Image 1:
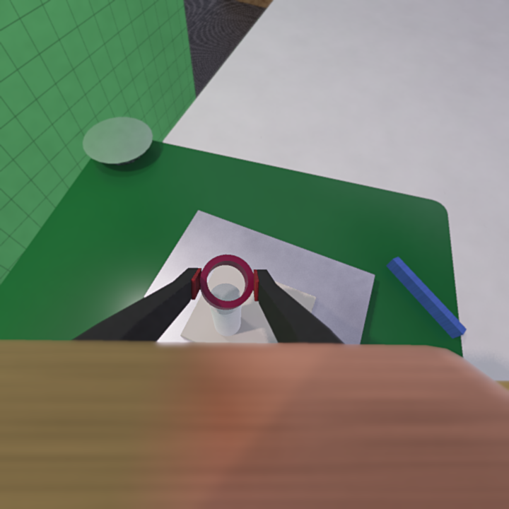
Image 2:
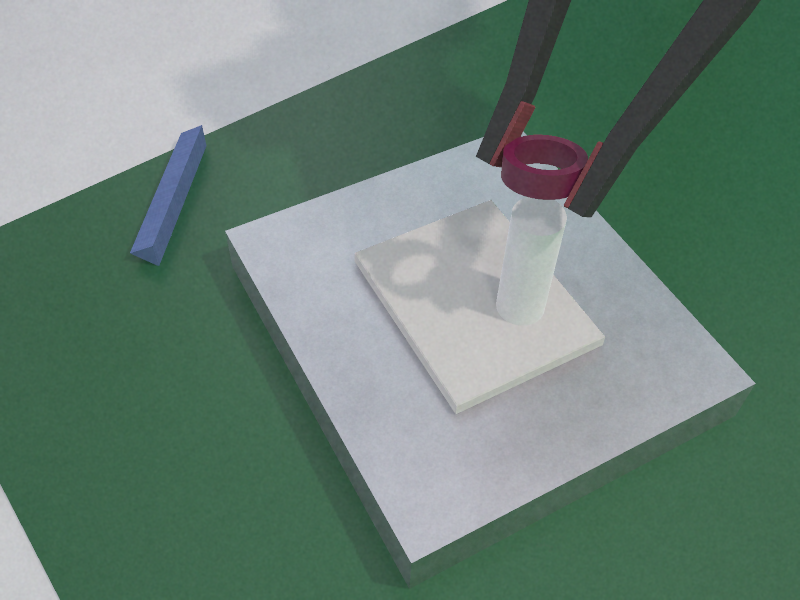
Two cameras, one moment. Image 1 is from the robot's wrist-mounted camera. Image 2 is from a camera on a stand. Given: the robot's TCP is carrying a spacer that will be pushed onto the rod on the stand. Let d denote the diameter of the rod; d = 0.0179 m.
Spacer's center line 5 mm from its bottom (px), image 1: (227, 281)
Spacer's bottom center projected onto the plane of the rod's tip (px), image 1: (226, 296)
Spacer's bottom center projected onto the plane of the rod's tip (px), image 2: (534, 216)
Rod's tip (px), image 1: (225, 298)
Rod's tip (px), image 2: (539, 215)
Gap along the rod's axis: 17 mm

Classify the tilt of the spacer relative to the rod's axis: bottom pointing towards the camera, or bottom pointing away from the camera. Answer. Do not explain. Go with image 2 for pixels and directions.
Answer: Towards

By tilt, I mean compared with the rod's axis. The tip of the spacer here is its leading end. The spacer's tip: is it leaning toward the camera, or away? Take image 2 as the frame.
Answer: toward
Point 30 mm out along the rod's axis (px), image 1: (222, 275)
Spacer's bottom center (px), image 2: (542, 178)
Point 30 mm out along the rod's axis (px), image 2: (553, 145)
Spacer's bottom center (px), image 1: (225, 284)

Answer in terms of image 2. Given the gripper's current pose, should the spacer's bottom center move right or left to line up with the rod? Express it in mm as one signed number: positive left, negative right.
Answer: -1

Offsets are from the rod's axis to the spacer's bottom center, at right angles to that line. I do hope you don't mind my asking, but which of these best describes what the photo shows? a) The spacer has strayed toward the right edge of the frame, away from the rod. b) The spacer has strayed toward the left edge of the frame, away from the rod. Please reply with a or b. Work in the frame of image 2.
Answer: b
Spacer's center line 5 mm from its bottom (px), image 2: (544, 164)
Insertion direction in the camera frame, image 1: [-0.05, 0.48, 0.88]
